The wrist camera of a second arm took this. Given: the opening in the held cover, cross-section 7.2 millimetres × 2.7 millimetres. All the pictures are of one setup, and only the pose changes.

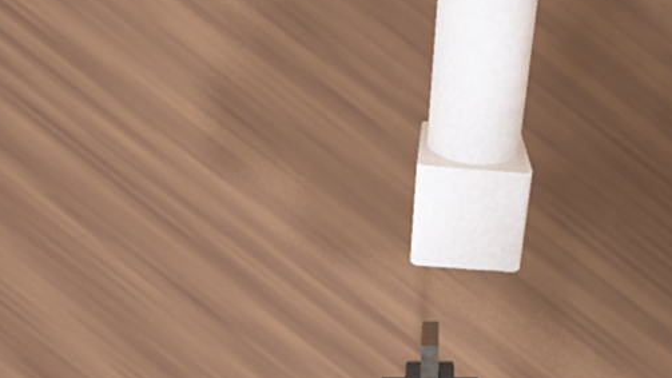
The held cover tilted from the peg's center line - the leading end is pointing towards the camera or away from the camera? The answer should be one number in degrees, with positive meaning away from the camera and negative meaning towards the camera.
4
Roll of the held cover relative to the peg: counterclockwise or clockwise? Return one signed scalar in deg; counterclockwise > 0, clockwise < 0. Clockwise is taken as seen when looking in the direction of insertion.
0
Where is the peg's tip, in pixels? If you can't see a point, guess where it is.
(430, 333)
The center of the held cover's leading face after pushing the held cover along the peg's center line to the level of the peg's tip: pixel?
(461, 325)

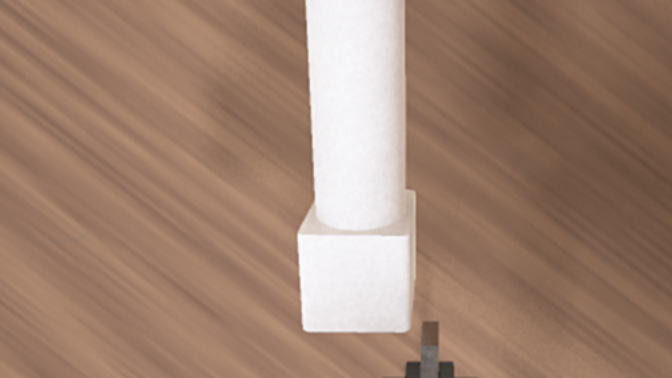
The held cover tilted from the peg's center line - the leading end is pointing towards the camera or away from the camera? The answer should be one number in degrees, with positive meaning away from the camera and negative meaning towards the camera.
0
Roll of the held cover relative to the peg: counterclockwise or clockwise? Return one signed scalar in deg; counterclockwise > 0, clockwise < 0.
0
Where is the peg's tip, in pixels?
(430, 333)
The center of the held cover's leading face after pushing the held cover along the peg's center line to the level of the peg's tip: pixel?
(364, 326)

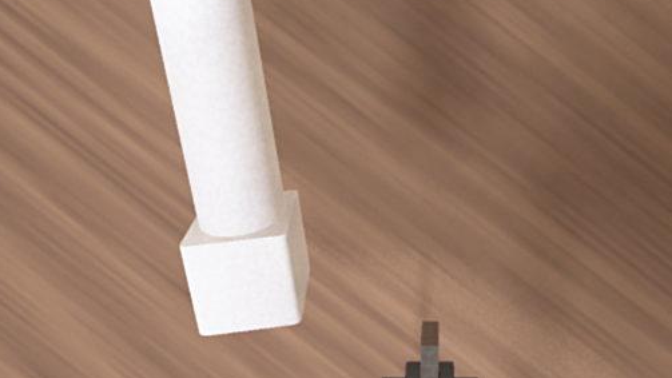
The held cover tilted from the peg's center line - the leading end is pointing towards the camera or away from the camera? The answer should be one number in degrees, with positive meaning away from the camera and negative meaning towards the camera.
1
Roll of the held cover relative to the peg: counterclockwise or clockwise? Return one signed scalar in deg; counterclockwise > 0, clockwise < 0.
6
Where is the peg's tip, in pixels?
(430, 333)
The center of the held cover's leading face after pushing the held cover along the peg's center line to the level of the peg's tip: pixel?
(260, 305)

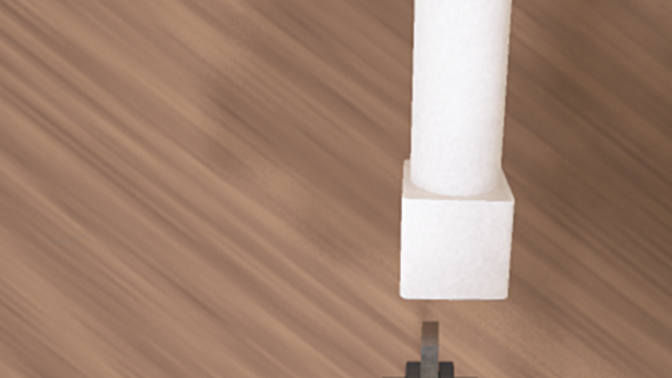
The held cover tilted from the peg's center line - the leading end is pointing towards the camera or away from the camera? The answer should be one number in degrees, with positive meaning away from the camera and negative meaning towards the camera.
0
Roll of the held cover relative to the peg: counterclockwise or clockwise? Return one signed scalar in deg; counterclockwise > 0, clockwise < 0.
2
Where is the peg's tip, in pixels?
(430, 333)
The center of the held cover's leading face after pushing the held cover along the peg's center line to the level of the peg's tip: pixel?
(450, 325)

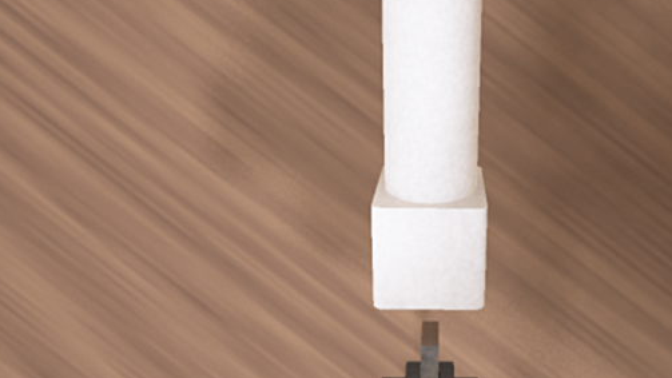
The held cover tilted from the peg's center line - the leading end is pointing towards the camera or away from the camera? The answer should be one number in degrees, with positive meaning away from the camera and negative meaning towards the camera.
0
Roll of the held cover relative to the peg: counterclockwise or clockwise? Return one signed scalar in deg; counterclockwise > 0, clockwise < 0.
0
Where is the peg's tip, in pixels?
(430, 333)
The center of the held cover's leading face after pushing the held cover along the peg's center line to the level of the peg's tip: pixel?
(430, 333)

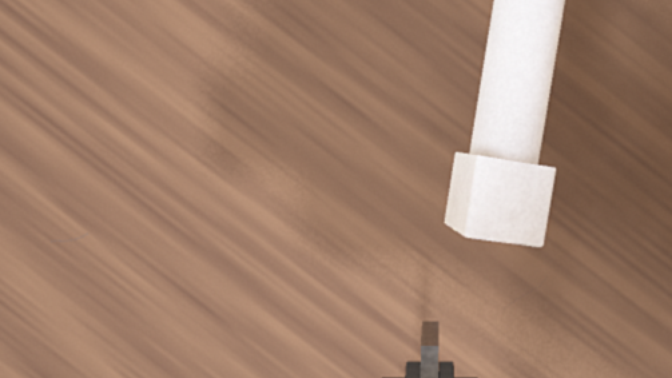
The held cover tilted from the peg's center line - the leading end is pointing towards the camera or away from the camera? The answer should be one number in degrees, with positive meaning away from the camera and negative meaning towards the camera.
-15
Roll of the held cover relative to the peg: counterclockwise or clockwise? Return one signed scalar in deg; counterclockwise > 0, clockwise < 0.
10
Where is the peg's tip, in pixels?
(430, 333)
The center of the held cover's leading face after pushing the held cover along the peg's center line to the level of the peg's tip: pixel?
(490, 252)

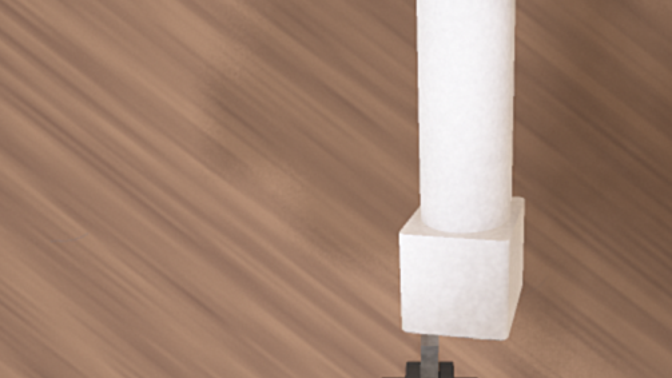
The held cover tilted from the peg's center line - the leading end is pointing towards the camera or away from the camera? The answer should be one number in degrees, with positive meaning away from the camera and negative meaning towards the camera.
-2
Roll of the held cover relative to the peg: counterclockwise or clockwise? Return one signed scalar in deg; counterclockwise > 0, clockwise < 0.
-12
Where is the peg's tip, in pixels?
(430, 333)
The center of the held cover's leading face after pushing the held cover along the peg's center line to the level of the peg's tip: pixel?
(465, 332)

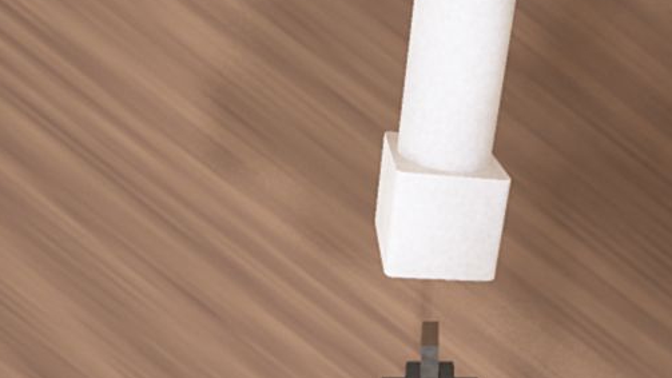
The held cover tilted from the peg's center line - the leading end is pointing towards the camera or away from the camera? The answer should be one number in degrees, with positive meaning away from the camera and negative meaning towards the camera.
0
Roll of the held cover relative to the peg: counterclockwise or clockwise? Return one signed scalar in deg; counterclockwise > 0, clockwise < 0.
9
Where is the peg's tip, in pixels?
(430, 333)
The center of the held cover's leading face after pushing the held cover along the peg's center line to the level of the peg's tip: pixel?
(430, 333)
